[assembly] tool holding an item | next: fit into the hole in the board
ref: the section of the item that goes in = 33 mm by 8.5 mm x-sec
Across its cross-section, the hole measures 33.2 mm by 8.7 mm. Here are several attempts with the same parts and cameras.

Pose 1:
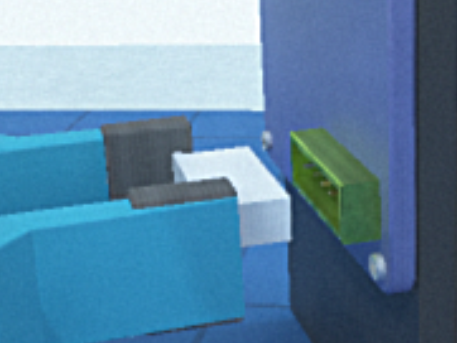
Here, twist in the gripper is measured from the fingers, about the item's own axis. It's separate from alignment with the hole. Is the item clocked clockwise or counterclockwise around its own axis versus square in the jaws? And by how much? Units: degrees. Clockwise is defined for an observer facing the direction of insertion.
0°

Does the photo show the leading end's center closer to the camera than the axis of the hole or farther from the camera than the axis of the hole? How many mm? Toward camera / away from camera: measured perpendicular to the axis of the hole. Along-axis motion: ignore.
0 mm

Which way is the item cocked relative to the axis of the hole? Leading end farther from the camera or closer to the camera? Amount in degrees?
0°
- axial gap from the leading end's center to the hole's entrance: 9 mm

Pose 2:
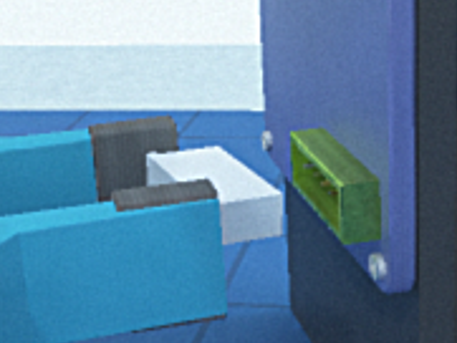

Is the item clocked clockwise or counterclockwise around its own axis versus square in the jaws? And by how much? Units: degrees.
0°

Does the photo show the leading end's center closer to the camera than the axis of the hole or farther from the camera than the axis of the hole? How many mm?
farther, 9 mm

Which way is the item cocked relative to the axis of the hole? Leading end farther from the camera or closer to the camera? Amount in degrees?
farther, 10°
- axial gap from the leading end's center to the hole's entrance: 11 mm

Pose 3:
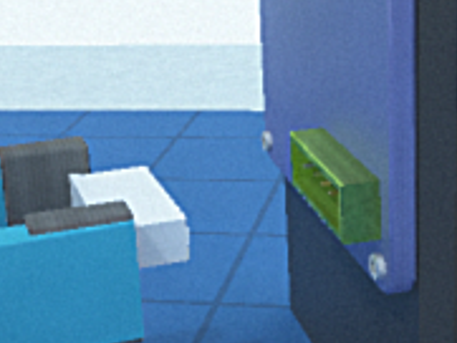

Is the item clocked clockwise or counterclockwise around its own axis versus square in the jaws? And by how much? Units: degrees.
0°

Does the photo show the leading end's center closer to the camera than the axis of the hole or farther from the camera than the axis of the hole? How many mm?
farther, 7 mm

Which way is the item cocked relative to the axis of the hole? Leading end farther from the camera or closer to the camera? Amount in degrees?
farther, 5°
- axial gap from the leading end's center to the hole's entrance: 29 mm

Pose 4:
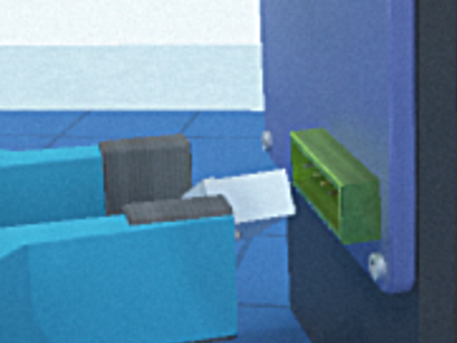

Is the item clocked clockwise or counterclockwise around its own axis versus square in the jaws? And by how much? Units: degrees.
counterclockwise, 29°

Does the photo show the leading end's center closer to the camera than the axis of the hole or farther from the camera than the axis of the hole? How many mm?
farther, 1 mm

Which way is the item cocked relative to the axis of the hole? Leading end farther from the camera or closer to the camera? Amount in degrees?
farther, 7°
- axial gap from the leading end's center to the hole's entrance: 11 mm
